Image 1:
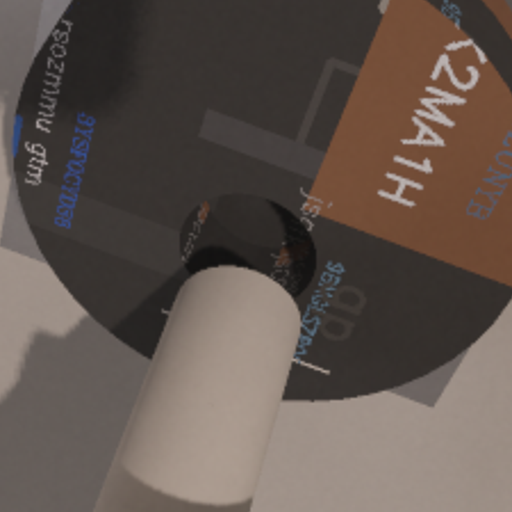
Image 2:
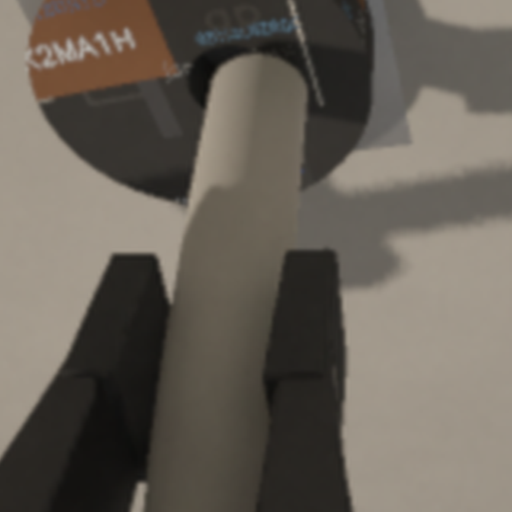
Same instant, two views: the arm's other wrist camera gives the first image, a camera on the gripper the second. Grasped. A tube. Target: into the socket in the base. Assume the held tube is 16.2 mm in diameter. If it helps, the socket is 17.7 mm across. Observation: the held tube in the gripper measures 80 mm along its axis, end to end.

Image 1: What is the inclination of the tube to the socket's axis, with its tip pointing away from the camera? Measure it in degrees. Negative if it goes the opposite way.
-1
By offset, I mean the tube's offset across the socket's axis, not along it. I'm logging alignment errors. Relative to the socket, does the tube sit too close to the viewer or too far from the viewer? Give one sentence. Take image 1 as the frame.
It sits too far from the viewer.
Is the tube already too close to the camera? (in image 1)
No
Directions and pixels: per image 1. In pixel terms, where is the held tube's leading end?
(237, 317)
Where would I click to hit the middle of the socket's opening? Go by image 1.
(247, 253)
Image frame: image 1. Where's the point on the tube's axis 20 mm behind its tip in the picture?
(199, 430)
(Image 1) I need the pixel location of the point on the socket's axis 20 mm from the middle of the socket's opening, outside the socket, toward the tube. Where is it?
(209, 358)
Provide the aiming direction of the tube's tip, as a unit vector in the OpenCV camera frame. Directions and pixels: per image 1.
[0.26, -0.72, 0.64]
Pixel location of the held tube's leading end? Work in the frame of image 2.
(259, 92)
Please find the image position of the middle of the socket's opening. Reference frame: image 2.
(234, 84)
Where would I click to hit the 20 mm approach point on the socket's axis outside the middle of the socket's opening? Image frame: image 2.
(218, 165)
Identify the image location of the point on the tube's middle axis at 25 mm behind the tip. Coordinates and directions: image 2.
(244, 202)
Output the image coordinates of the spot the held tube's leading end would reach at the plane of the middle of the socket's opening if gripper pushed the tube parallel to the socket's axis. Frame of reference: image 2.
(263, 72)
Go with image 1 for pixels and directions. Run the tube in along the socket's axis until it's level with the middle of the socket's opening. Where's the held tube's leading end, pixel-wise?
(246, 290)
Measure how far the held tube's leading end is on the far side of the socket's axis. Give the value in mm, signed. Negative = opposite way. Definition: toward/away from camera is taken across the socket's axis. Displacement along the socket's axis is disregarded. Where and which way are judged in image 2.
-3.9
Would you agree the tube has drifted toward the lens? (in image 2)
Yes
